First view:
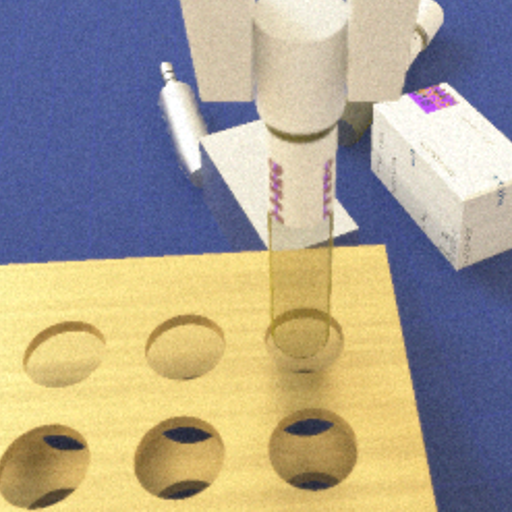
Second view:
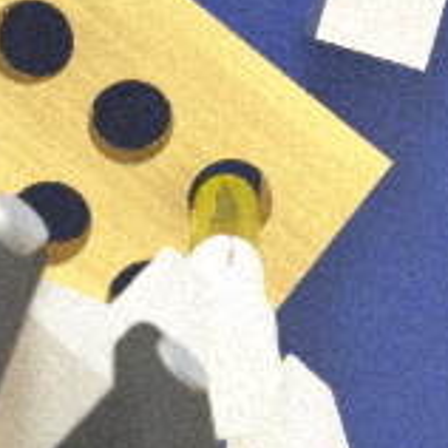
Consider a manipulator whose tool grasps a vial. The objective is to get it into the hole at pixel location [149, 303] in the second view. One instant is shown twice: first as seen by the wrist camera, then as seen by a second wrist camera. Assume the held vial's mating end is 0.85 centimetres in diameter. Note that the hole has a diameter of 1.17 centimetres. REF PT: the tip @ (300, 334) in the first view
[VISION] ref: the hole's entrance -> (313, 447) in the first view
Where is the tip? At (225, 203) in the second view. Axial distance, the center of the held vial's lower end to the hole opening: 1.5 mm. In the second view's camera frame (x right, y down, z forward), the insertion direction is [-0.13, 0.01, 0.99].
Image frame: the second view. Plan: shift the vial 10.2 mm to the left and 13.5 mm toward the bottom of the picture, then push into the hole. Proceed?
No. Swing the vial's tail end 4° to the right and 5° toward the top of the picture, pivoting on its tip. Then make that move, and guide it straight in.
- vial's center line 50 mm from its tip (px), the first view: (300, 73)
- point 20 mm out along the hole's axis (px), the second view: (150, 346)
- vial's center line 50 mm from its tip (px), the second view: (224, 345)
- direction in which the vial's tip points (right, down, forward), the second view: [-0.06, -0.08, 0.99]
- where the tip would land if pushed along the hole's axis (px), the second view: (224, 201)
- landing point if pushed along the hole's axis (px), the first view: (300, 341)

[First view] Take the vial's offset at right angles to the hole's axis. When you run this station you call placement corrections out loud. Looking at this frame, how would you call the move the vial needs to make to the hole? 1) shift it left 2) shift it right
2
